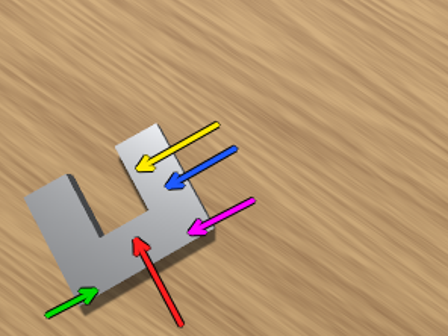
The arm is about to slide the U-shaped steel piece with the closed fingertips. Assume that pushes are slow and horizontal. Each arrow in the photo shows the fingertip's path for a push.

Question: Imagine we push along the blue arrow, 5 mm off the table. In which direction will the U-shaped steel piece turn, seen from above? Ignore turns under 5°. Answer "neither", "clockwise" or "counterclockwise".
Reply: neither
